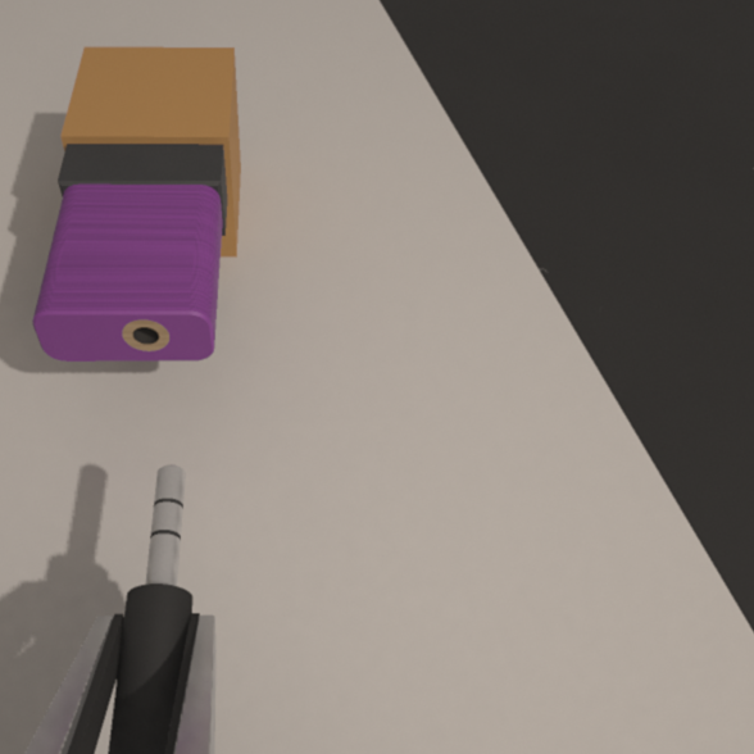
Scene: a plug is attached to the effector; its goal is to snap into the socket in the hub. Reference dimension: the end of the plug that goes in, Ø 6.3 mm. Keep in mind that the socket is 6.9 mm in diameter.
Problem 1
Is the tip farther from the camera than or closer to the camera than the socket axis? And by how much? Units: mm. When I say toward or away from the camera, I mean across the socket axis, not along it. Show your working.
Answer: Tip at [171, 469], socket at [146, 335]
Gap along the axis ≈ 43.3 mm
Pushed straight in, it lands at [185, 324]
Its miss has a component of 15.7 px closer to the camera
Scale that way ≈ 2.59 px/mm
Offset = 15.7 / 2.59 = 6.1 mm
=> 6.1 mm closer
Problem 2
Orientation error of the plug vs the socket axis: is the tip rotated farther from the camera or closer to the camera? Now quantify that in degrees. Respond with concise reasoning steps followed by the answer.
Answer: Tip at [171, 469]
50 mm back along its center line: [150, 698]
If it were straight, that would be at [150, 698]
The difference has a component of 0.0 px farther from the camera
At about 1.6 px/mm, that's 0.0 / 1.6 = 0.0 mm
Its rear end leans asin(0.0 / 50) = 0° that way
=> 0 degrees
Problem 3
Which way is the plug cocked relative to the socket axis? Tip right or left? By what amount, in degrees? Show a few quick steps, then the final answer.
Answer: Tip at [171, 469]
50 mm back along its center line: [150, 698]
If it were straight, that would be at [150, 698]
The difference has a component of 0.0 px right
At about 5.44 px/mm, that's 0.0 / 5.44 = 0.0 mm
Its rear end leans asin(0.0 / 50) = 0° that way
=> 0 degrees
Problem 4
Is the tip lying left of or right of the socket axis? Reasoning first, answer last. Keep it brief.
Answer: Tip at [171, 469], socket at [146, 335]
Gap along the axis ≈ 43.3 mm
Pushed straight in, it lands at [185, 324]
Its miss has a component of 38.0 px right
Scale that way ≈ 3.97 px/mm
Offset = 38.0 / 3.97 = 9.6 mm
=> right
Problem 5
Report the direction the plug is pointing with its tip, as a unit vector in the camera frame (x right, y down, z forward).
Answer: [-0.01, -0.81, 0.58]
